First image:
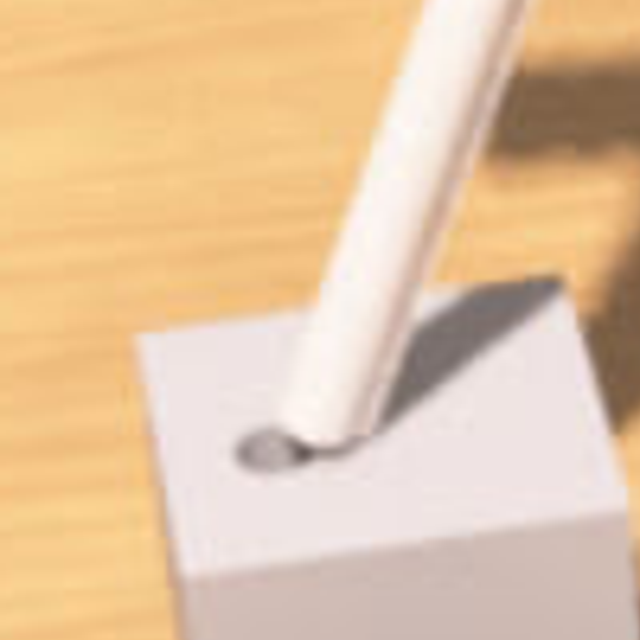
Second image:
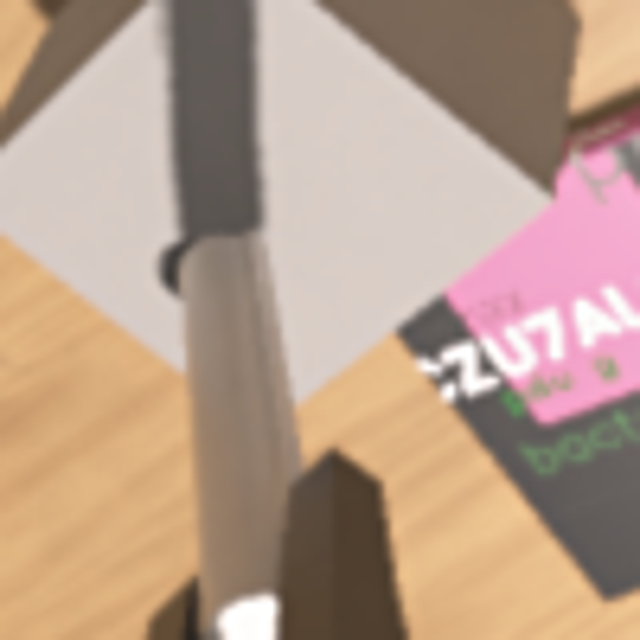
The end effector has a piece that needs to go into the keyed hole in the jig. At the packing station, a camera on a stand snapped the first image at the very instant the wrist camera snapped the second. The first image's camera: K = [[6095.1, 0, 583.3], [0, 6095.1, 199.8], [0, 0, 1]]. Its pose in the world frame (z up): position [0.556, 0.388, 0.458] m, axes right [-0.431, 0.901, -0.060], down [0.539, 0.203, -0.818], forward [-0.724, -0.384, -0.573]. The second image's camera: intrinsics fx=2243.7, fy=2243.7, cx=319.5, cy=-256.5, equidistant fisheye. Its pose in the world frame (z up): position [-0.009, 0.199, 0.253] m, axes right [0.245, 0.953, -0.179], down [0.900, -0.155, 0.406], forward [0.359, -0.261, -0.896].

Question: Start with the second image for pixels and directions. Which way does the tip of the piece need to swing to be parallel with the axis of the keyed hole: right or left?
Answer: right
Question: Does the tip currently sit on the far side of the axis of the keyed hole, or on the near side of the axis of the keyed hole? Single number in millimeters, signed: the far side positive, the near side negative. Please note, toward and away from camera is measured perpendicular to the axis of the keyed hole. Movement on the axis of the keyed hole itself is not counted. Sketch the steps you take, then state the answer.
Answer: The second image: tip at (221, 273), keyed hole at (197, 273)
The first image: tip at (316, 422), keyed hole at (276, 449)
Let g be the gap along the axis, d the offset away from the second image's camera, and s the offset to the right in the second image
s ≈ 2.4 mm
In the second image it looks -0.9 mm out along the axis: 0.64 g + 0.77 d - 0.01 s = -0.9
In the first image it looks 2.3 mm out along the axis: 0.8 g - 0.27 d - 0.54 s = 2.3
Solving: g = 3.2 mm, d = -3.8 mm
So: -3.8
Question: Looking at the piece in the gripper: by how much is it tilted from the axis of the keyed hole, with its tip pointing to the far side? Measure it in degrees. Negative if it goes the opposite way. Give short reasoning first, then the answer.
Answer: Tip at (221, 273)
50 mm back along its center line: (246, 497)
If it were straight, that would be at (96, 618)
The difference has a component of 133.6 px to the near side
At about 7.96 px/mm, that's 133.6 / 7.96 = 16.8 mm
Its tail end leans asin(16.8 / 50) = 20° that way, so its tip points to the far side
So: +20
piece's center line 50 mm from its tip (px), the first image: (461, 31)
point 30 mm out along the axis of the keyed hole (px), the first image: (250, 216)
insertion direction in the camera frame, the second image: [0.18, -0.41, 0.90]
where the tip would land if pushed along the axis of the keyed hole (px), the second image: (228, 254)
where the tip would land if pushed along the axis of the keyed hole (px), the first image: (319, 447)
